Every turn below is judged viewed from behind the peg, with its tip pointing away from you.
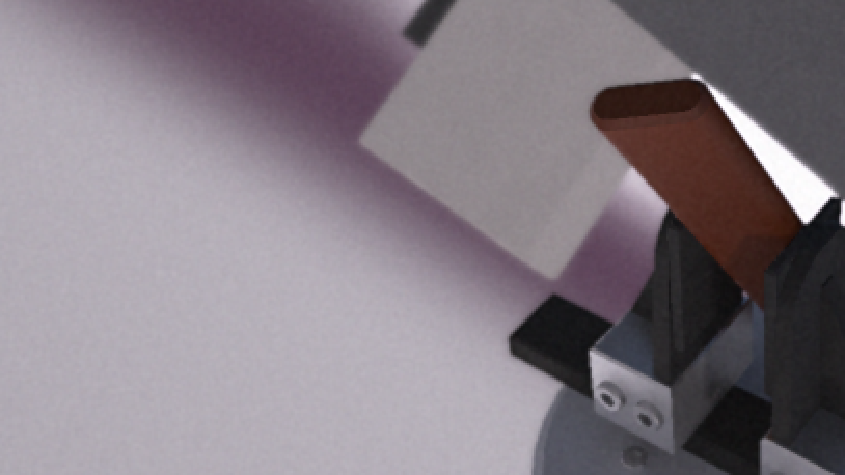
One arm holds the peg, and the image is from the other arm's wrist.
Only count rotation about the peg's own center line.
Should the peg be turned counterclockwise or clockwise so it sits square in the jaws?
counterclockwise
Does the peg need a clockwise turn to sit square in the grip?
no
